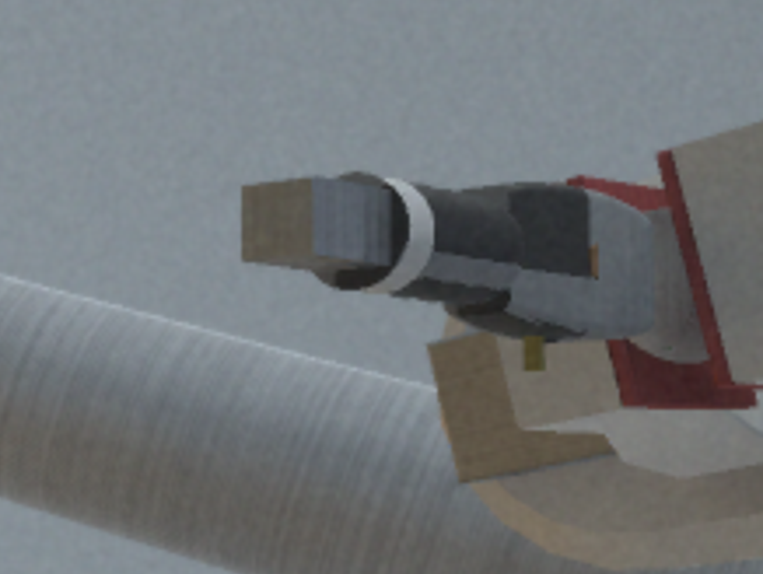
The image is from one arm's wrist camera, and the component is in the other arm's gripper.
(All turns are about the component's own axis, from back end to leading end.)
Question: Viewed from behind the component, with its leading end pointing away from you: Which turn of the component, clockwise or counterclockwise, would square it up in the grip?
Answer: clockwise
